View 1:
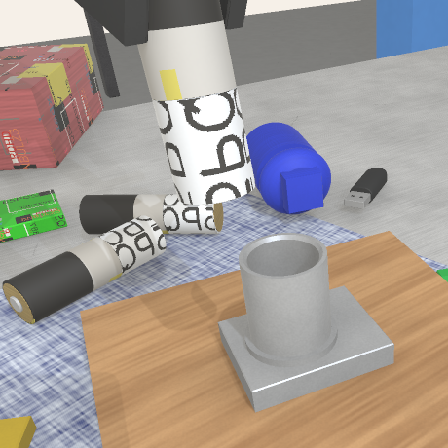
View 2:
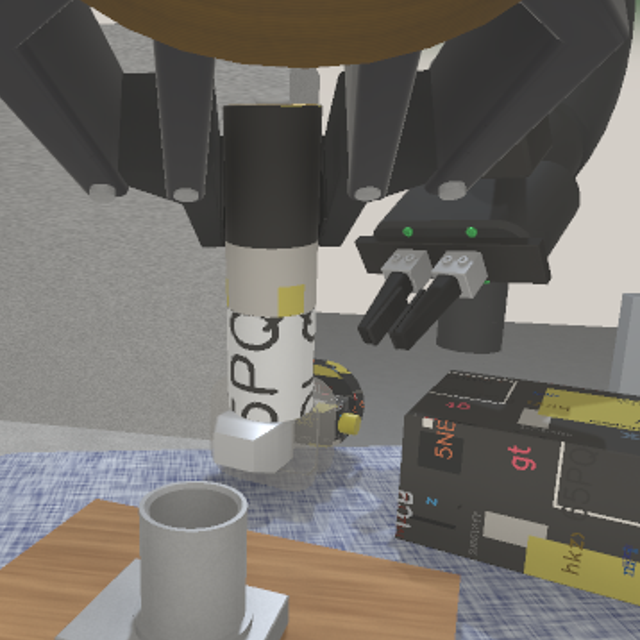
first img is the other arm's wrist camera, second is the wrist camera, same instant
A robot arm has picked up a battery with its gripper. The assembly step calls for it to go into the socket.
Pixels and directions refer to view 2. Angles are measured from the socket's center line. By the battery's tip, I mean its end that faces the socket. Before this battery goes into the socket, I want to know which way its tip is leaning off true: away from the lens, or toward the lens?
Away from the lens
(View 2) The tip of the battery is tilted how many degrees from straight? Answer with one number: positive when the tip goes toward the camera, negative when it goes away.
-8°
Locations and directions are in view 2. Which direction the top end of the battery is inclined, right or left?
It is inclined to the left.
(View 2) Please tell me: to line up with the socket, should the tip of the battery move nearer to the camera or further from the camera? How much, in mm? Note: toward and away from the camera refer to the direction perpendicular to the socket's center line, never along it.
1 mm further
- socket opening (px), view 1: (283, 254)
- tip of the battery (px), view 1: (217, 192)
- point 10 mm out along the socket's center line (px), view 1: (280, 226)
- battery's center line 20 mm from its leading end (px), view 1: (200, 117)
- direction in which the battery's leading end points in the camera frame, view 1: [0.10, 0.88, 0.47]
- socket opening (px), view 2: (193, 504)
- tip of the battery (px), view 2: (270, 403)
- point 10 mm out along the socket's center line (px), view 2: (193, 468)
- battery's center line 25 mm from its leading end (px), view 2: (271, 308)
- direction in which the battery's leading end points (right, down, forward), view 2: [0.01, 0.94, 0.35]
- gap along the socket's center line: 28 mm
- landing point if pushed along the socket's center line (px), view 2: (267, 507)
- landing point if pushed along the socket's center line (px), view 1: (232, 278)
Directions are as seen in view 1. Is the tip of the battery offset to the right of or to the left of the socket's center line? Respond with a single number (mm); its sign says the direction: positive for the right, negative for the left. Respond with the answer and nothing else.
-16
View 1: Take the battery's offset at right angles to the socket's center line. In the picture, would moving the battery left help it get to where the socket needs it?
No
